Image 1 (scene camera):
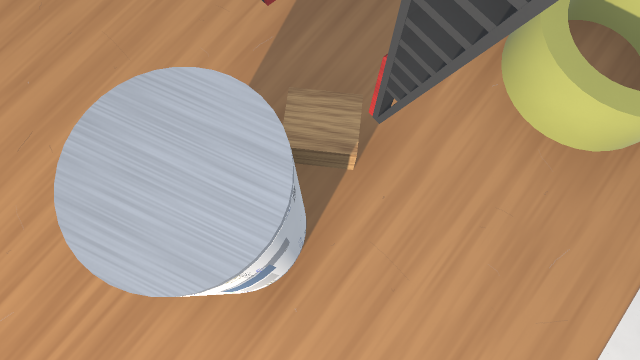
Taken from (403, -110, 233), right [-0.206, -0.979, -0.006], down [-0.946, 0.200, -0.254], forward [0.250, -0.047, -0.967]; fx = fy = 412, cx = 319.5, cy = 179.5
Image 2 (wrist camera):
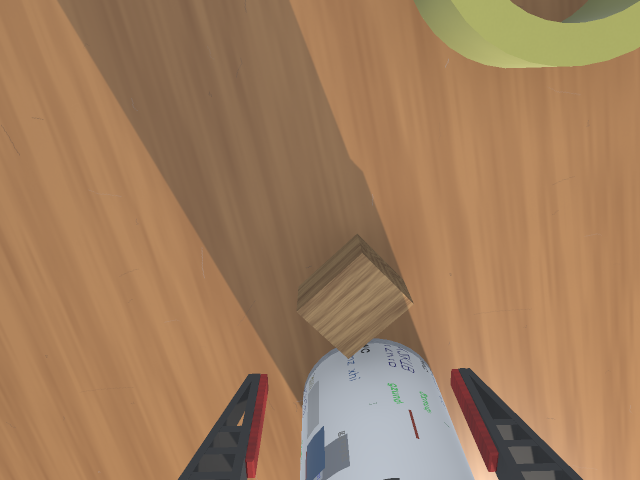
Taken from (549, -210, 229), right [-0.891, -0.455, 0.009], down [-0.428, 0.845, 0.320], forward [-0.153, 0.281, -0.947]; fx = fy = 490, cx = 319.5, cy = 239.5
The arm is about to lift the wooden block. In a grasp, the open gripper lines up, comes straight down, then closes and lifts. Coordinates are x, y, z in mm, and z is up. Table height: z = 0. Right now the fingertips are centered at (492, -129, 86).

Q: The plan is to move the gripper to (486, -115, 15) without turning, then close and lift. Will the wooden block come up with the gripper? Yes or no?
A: No

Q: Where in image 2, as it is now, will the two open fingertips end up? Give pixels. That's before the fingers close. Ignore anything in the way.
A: (278, 321) and (406, 318)

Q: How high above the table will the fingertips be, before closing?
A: 15 mm
